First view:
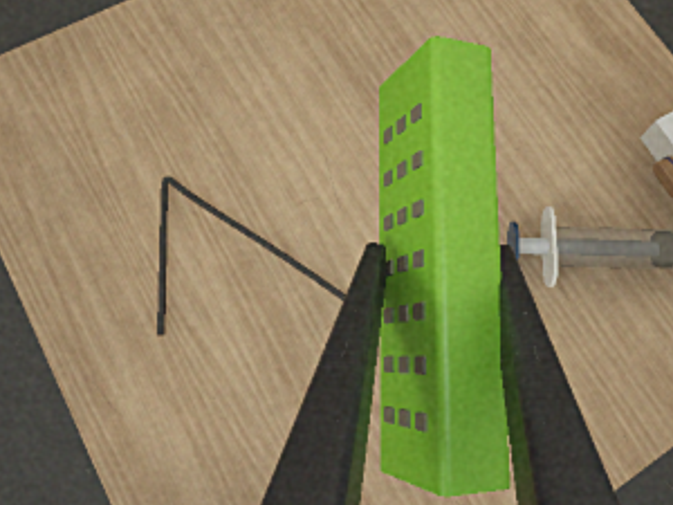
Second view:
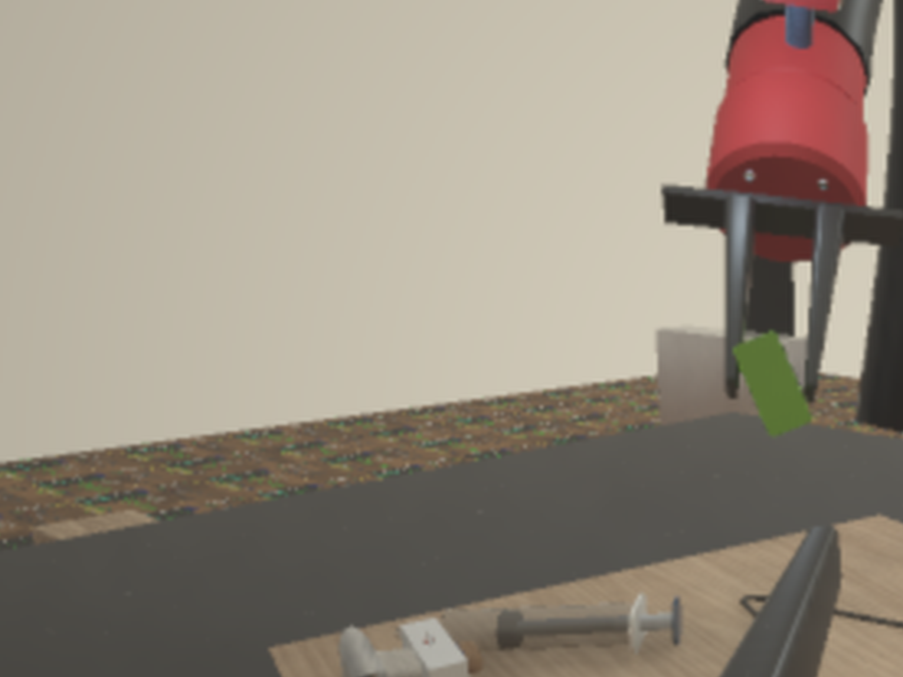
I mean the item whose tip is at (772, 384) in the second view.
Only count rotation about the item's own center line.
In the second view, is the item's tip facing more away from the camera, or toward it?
toward

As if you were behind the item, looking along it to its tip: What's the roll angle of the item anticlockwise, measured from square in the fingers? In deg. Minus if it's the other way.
-26

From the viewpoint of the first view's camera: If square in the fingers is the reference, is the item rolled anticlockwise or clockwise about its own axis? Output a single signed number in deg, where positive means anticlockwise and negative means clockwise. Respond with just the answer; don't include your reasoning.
-26

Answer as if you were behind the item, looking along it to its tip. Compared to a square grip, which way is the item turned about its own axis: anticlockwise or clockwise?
clockwise
